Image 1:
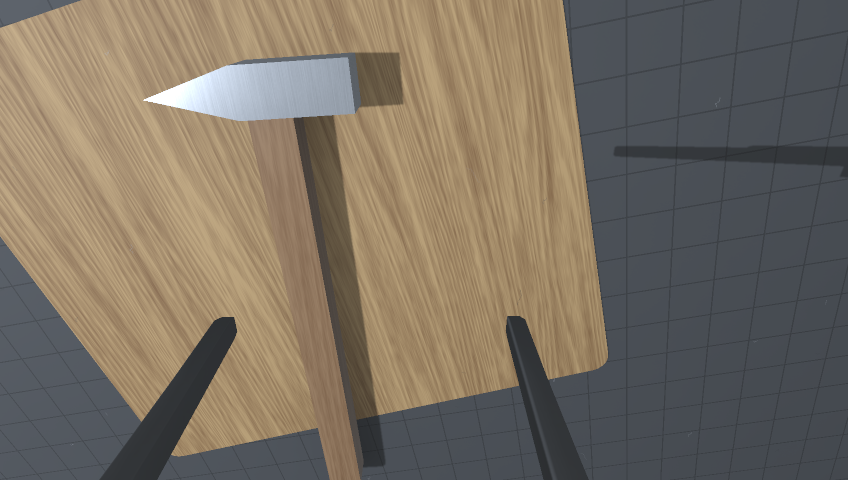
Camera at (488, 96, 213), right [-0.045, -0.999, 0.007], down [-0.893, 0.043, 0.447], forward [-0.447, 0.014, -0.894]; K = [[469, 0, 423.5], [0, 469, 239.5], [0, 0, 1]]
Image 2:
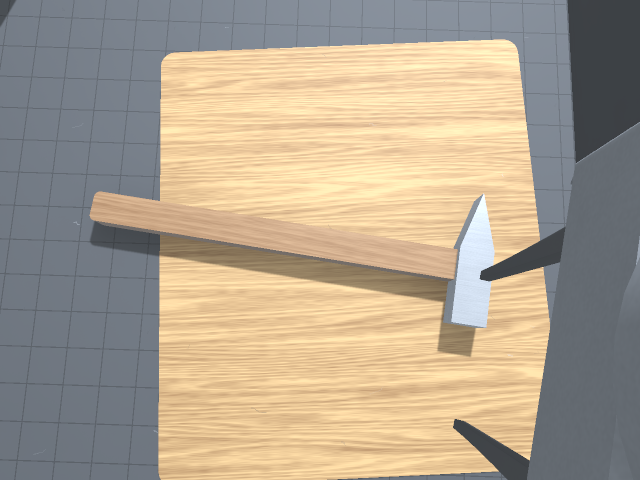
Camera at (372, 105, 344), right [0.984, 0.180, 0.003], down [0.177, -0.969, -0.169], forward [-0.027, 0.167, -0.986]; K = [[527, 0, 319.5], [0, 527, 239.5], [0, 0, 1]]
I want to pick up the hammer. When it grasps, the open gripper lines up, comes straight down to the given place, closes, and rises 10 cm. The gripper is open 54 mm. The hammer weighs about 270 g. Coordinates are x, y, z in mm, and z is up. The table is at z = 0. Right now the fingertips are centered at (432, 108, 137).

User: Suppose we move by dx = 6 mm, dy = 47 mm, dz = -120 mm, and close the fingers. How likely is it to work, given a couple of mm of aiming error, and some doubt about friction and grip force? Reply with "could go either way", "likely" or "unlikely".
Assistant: could go either way

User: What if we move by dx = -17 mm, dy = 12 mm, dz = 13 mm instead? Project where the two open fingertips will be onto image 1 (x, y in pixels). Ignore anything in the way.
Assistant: (171, 443) and (454, 442)

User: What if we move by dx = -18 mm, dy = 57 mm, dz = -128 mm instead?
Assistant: (220, 193) and (337, 193)

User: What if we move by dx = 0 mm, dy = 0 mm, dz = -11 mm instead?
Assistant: (253, 294) and (498, 293)
